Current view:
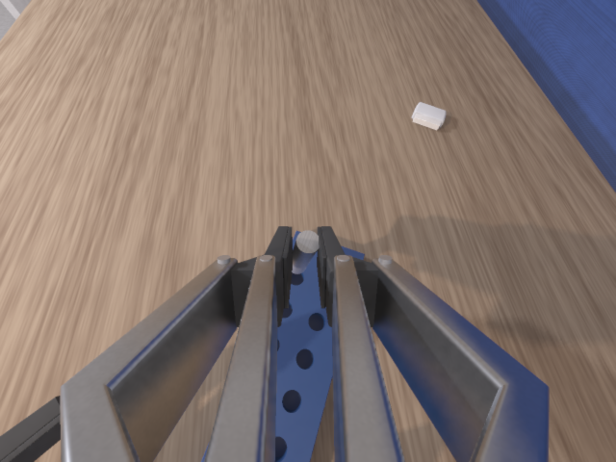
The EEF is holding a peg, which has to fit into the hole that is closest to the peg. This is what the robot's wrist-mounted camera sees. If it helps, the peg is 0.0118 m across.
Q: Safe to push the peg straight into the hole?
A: No. Swing the peg's top 6° left and 3° toward the top of the picture, pivoting on its tip. Then guide it straight in.

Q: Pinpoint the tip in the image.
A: [297, 265]

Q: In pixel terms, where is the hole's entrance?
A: [296, 277]

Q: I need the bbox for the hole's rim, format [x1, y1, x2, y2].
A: [288, 269, 304, 285]

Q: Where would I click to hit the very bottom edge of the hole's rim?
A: [296, 285]

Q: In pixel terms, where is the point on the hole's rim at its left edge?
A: [288, 277]

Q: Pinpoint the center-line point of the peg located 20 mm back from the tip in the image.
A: [301, 256]

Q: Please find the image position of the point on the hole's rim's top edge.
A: [296, 269]

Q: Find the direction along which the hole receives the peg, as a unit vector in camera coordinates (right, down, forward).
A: [-0.05, 0.44, 0.90]

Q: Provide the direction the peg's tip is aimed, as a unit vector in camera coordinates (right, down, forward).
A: [-0.15, 0.39, 0.91]

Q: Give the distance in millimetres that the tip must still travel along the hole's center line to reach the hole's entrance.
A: Hard to tell from nearly end-on: roughly 21 to 41 mm. A side view would settle it.

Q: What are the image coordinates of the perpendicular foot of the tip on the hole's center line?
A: [297, 264]
